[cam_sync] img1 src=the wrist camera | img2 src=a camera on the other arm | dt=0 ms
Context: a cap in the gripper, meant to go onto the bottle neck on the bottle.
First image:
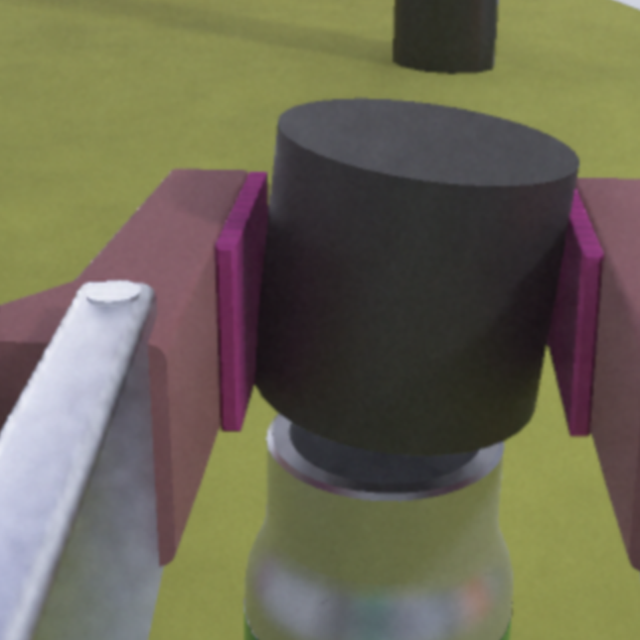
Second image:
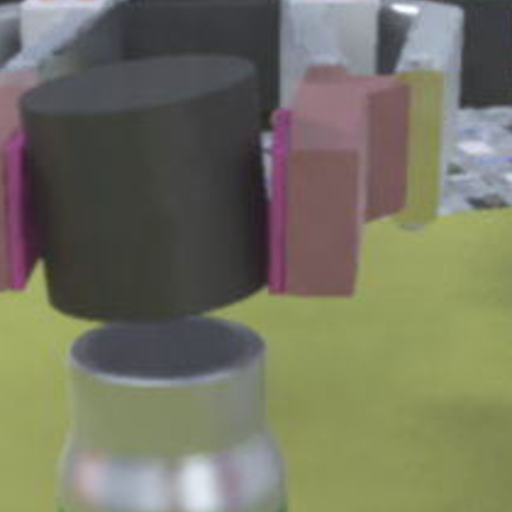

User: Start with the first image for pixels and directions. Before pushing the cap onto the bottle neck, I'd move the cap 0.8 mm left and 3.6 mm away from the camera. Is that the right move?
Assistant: Not yet. Swing the cap's tail end 5° left, pivoting on its leading end. Then make that move, and slide it straight on.
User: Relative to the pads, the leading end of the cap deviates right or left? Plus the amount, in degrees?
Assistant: Left, 6°
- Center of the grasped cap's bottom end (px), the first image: (395, 382)
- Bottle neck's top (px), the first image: (386, 430)
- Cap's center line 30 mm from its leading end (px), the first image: (427, 151)
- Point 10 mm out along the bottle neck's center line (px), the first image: (389, 360)
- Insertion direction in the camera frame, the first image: [-0.06, 0.95, 0.30]
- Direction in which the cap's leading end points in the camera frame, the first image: [-0.14, 0.95, 0.29]
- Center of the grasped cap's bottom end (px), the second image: (160, 284)
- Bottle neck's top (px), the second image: (166, 345)
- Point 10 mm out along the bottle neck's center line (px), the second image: (163, 283)
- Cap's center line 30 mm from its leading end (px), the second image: (136, 94)
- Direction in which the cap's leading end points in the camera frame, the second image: [0.16, 0.93, 0.33]
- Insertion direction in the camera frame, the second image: [0.08, 0.94, 0.34]
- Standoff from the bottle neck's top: 8.8 mm
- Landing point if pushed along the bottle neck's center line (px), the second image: (162, 337)
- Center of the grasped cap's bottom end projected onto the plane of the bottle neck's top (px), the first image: (392, 445)
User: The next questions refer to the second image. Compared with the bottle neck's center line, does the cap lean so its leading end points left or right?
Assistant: Right
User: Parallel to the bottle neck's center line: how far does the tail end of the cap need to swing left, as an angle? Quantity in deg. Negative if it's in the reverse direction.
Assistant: -5
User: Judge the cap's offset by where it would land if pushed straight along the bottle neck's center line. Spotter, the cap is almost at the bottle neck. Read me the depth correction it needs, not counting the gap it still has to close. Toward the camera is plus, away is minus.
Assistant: +3.7 mm
